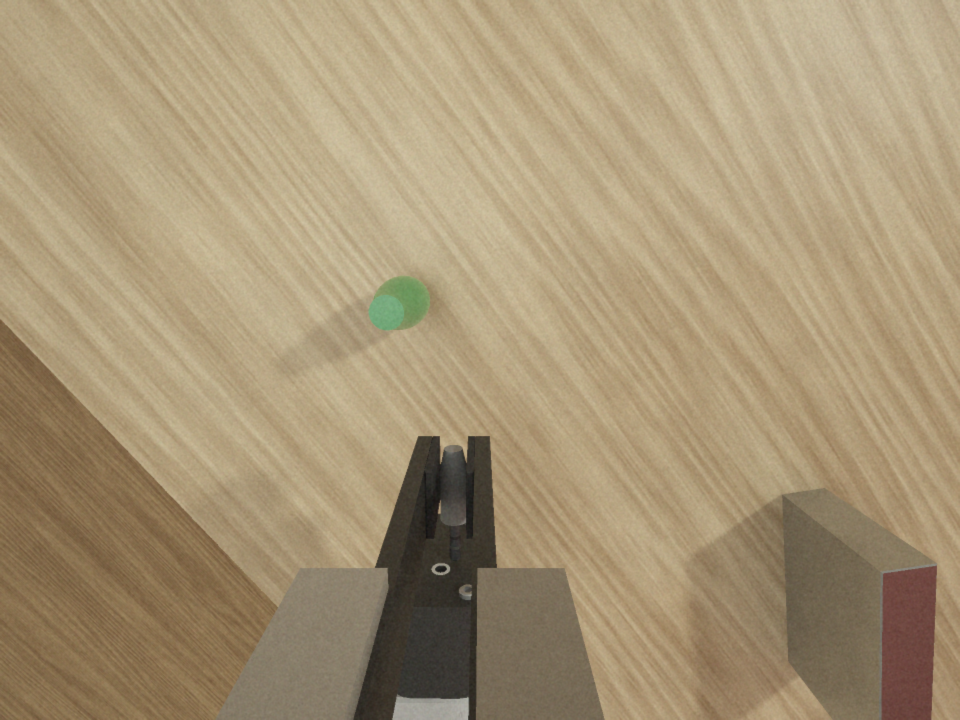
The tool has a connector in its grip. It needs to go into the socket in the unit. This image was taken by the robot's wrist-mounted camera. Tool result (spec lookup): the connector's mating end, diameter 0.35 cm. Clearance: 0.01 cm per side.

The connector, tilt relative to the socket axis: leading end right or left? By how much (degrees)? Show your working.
Leading end at (455, 558)
30 mm back along its center line: (453, 470)
If it were straight, that would be at (456, 469)
The difference has a component of 2.4 px left
At about 3.32 px/mm, that's 2.4 / 3.32 = 0.7 mm
Its tail end leans asin(0.7 / 30) = 1° that way, so its leading end points right
=> right, 1°

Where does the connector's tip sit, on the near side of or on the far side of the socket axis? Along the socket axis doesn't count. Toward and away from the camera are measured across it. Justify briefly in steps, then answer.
Leading end at (455, 558), socket at (440, 569)
Gap along the axis ≈ 1.1 mm
Pushed straight in, it lands at (455, 561)
Its miss has a component of 6.9 px to the far side
Scale that way ≈ 1.99 px/mm
Offset = 6.9 / 1.99 = 3.5 mm
=> far side

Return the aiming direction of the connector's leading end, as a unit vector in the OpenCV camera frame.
[0.01, 0.98, 0.22]

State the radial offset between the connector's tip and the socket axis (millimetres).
5.6 mm
